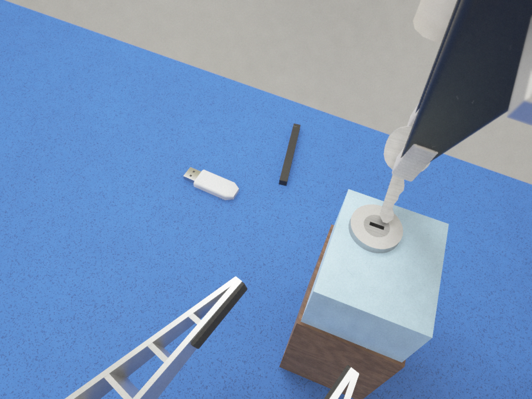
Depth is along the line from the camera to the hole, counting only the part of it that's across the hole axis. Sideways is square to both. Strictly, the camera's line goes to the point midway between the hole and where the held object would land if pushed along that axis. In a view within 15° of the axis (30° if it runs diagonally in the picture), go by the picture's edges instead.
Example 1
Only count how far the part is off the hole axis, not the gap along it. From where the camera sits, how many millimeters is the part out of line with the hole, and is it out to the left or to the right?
2.5 mm, to the right
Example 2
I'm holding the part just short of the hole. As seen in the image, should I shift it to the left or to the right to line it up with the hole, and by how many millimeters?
To the left, 2.5 mm
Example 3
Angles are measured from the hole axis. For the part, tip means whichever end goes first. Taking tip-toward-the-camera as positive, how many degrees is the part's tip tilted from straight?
33 degrees
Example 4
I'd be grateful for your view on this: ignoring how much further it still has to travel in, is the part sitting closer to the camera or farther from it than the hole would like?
farther
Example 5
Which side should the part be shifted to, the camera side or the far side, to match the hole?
The camera side, 3.9 mm.
